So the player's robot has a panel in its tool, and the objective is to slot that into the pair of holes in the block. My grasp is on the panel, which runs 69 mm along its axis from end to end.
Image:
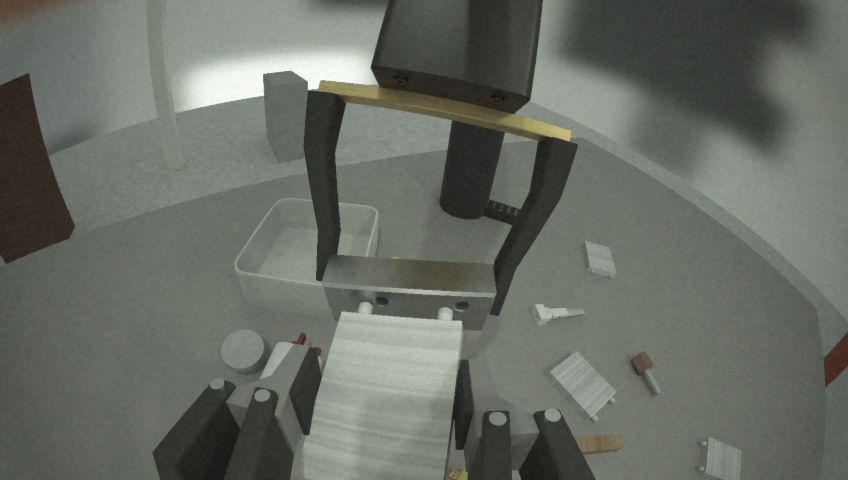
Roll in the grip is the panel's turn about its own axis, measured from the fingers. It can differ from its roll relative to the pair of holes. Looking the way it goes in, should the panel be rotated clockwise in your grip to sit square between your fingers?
Yes
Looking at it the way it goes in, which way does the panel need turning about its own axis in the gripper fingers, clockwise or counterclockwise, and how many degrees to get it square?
10° clockwise
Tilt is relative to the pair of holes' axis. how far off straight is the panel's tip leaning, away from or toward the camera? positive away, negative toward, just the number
-6°
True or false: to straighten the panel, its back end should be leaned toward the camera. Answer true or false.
true
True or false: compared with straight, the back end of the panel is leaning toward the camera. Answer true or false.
false
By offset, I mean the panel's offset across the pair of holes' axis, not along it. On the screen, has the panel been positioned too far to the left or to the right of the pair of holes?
It has been positioned too far to the left.
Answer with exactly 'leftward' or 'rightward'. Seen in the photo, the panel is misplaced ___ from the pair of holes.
leftward
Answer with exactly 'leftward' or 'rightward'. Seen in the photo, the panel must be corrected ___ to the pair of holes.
rightward
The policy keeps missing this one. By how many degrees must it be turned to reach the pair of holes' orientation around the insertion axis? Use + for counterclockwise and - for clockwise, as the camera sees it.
-9°
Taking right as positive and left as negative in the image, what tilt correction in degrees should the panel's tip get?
-5°
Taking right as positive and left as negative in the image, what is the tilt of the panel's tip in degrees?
5°
